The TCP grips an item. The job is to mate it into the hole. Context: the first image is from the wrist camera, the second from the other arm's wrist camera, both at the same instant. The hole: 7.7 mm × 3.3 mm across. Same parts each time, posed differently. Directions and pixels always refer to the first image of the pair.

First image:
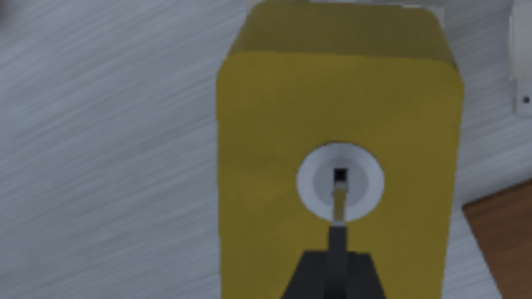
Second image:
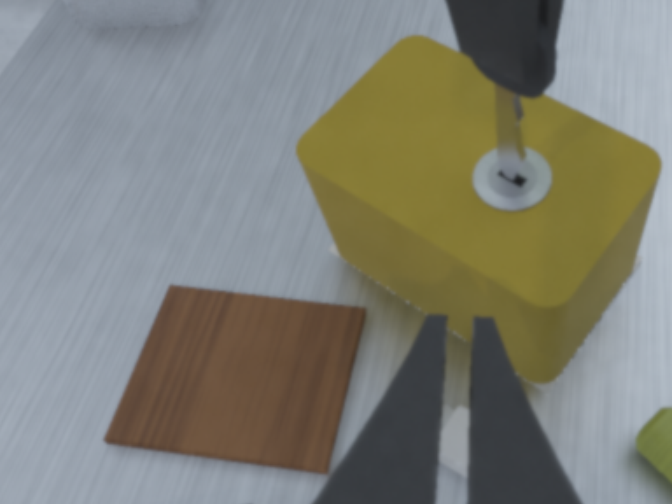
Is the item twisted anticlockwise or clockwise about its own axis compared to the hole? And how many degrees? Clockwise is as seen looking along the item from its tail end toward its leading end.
0 degrees
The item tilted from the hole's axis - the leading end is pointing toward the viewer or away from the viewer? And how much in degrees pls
0 degrees
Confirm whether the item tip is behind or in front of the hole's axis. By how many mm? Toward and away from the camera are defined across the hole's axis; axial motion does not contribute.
0 mm
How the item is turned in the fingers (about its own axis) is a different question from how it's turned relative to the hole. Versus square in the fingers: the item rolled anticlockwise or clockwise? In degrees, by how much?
0 degrees
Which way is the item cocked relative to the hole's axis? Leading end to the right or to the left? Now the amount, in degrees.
0 degrees
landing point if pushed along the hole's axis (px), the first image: (340, 183)

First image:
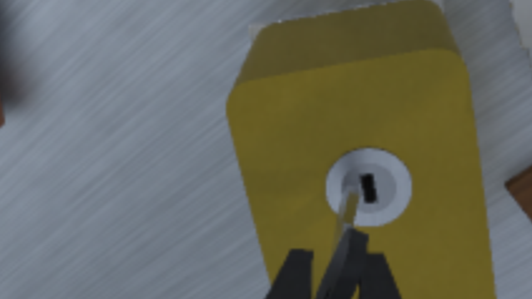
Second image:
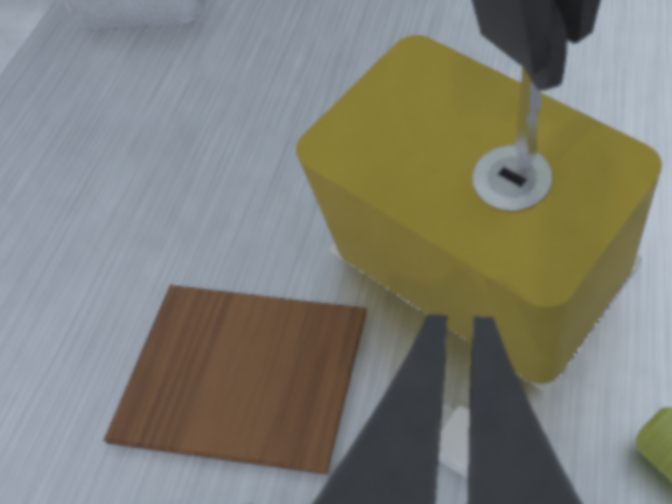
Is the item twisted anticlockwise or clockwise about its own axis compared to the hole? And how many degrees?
clockwise, 33 degrees
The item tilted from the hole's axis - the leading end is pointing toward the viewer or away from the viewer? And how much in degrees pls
away, 2 degrees
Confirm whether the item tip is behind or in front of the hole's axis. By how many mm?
0 mm
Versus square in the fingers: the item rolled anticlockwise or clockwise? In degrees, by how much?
clockwise, 20 degrees
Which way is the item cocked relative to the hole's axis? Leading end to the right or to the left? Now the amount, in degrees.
right, 3 degrees
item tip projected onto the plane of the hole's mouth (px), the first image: (350, 187)

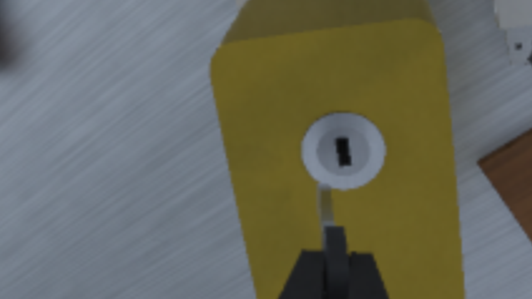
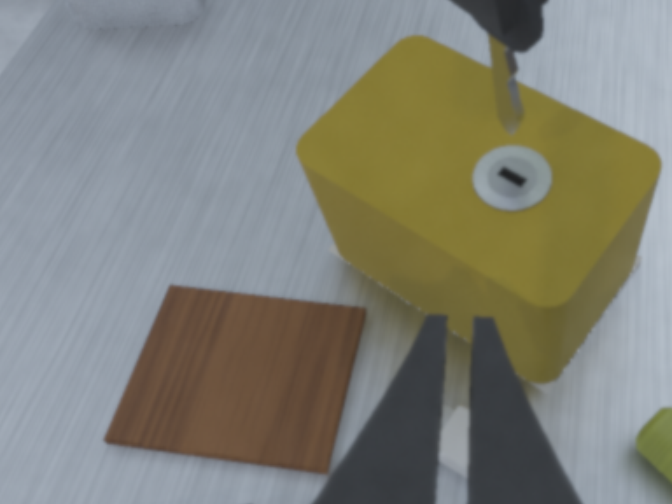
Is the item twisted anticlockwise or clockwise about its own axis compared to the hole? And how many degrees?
clockwise, 10 degrees
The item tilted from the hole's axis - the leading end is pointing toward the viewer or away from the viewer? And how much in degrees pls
away, 1 degree
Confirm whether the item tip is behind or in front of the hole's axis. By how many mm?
behind, 4 mm
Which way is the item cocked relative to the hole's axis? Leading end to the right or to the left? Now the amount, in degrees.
left, 5 degrees
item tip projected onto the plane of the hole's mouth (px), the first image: (324, 166)

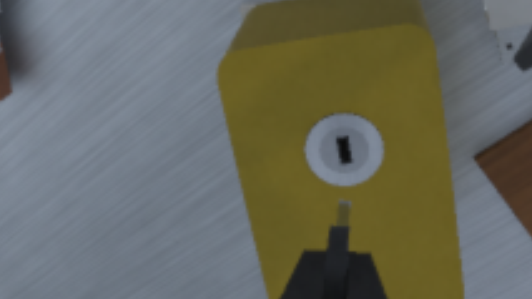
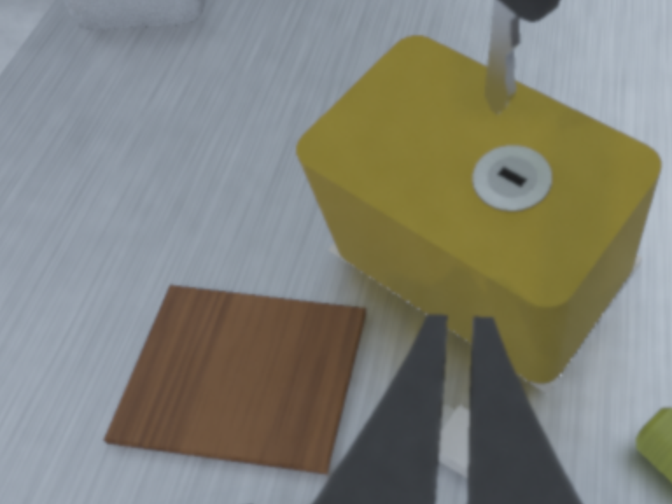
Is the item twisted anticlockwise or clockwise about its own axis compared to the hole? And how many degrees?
clockwise, 12 degrees
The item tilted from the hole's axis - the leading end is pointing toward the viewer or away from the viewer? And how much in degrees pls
away, 7 degrees
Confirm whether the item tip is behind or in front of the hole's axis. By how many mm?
behind, 4 mm
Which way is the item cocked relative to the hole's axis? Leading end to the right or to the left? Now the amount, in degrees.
right, 2 degrees
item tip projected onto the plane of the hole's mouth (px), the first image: (346, 163)

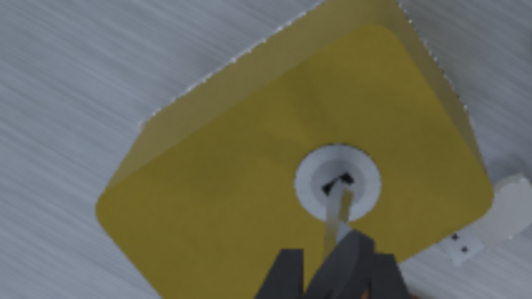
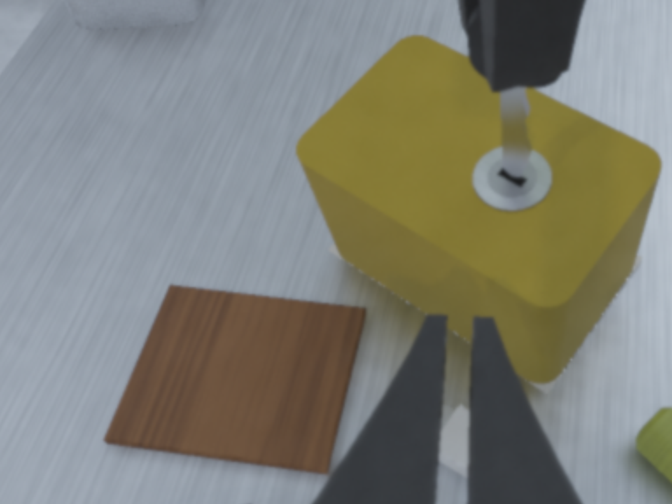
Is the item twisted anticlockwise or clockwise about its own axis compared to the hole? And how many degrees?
anticlockwise, 22 degrees
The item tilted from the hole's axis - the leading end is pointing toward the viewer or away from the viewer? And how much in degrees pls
0 degrees
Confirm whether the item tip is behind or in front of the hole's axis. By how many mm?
in front, 1 mm
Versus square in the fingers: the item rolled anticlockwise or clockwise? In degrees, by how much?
clockwise, 32 degrees
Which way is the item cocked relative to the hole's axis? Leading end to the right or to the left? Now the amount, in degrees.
0 degrees
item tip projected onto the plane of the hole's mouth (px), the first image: (341, 180)

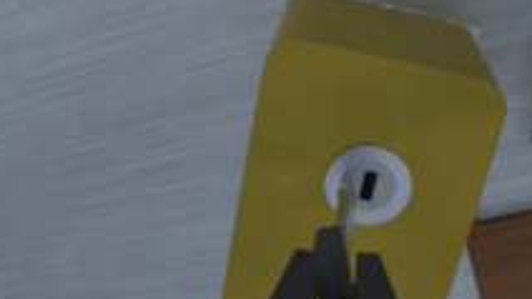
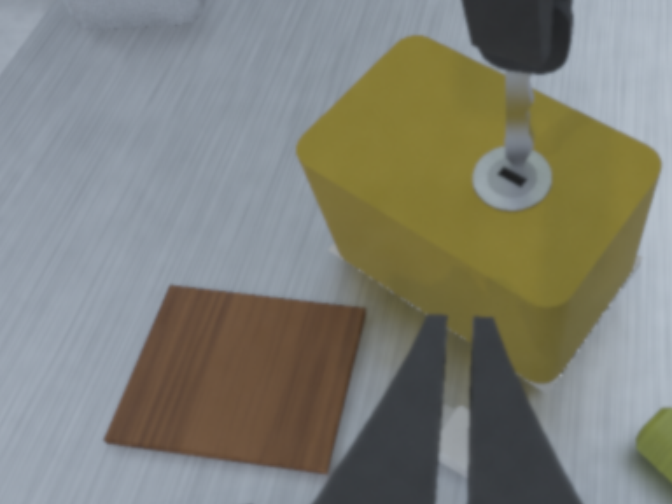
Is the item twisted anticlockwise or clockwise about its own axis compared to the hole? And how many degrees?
anticlockwise, 23 degrees
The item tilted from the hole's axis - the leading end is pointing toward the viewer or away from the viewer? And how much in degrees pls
0 degrees
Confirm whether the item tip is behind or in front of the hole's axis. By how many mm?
0 mm
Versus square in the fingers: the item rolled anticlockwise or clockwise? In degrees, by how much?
anticlockwise, 14 degrees
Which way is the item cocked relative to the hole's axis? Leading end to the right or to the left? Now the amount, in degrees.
right, 2 degrees
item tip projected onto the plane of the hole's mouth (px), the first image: (348, 185)
